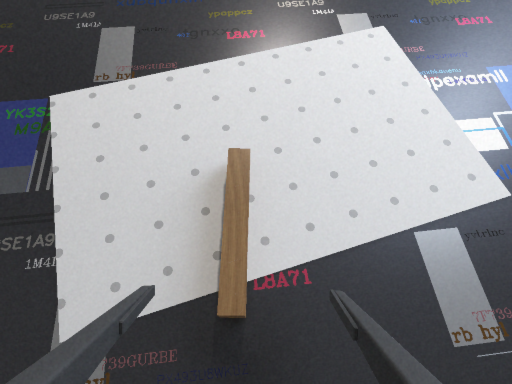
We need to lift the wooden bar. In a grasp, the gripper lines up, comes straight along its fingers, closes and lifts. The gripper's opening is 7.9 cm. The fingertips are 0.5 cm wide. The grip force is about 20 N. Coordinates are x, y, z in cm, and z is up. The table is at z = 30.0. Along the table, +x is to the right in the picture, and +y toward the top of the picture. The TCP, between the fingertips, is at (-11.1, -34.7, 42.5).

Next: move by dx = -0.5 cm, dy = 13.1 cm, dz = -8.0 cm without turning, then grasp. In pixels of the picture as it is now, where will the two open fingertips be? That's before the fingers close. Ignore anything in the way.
(197, 148) and (287, 151)

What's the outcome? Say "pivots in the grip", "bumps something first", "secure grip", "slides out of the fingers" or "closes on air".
closes on air

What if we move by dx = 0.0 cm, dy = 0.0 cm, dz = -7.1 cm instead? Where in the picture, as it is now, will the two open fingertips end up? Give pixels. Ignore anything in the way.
(185, 306) and (304, 309)

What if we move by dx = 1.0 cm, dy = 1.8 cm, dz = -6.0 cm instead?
(200, 276) and (320, 279)

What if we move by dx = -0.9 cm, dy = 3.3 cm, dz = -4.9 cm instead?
(169, 247) and (291, 250)

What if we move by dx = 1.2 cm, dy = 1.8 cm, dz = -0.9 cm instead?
(189, 256) and (344, 260)

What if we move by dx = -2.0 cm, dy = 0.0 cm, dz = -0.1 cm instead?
(110, 289) and (284, 294)

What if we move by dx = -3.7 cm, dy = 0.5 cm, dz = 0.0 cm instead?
(75, 277) and (247, 281)

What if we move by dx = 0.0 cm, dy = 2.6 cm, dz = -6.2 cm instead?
(186, 263) and (303, 267)

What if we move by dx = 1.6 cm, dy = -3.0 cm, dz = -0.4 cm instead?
(185, 364) and (372, 369)
